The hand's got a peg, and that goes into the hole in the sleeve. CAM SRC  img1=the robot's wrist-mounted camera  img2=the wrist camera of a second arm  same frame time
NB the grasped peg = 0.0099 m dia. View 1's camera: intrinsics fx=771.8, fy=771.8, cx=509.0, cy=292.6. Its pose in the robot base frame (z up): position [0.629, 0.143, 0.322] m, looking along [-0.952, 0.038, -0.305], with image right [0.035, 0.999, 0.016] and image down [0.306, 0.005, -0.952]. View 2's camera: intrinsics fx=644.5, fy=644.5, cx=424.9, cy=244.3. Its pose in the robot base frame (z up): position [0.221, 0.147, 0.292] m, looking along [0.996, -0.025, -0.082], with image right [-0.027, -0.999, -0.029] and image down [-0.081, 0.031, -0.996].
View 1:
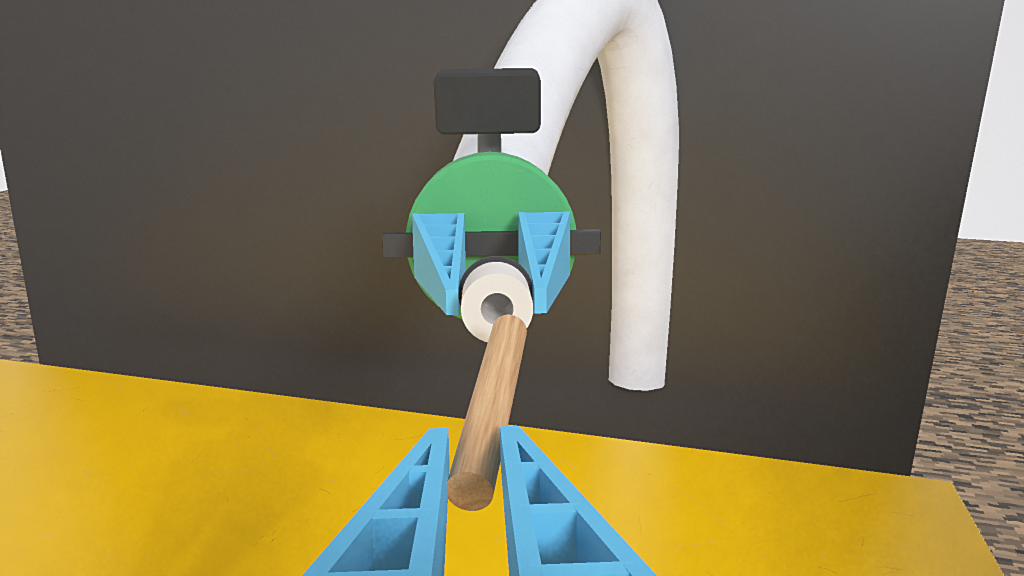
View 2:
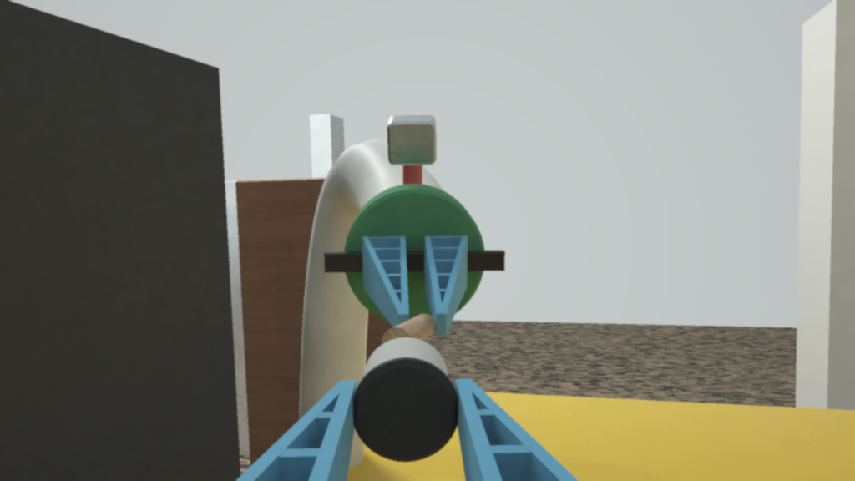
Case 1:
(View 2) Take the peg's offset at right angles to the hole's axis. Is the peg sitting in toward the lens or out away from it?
in
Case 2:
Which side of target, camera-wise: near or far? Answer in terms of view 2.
Near.
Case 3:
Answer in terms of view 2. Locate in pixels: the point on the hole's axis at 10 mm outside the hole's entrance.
(405,365)
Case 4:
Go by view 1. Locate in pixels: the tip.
(509,330)
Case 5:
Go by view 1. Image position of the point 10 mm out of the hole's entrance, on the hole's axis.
(497,317)
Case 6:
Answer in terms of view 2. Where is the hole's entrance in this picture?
(405,377)
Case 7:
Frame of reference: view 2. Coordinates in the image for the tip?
(396,342)
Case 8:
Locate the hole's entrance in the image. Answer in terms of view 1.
(497,308)
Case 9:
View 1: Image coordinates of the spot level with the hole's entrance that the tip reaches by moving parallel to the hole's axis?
(506,305)
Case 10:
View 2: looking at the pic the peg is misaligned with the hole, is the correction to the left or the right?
to the right
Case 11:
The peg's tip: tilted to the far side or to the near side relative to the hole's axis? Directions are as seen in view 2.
near side
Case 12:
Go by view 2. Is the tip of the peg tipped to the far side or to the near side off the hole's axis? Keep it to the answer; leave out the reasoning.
near side
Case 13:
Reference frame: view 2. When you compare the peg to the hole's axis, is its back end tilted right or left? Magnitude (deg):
9° right
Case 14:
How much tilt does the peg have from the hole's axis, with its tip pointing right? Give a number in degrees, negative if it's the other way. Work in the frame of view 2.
-9
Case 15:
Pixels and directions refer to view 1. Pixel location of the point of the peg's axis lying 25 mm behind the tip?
(498,375)
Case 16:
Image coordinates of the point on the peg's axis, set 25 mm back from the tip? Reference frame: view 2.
(408,335)
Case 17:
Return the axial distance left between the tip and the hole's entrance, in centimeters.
2.8
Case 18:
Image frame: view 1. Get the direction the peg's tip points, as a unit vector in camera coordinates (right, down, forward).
[0.12, -0.42, 0.90]
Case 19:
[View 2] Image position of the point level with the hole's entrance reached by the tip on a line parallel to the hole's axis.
(395,374)
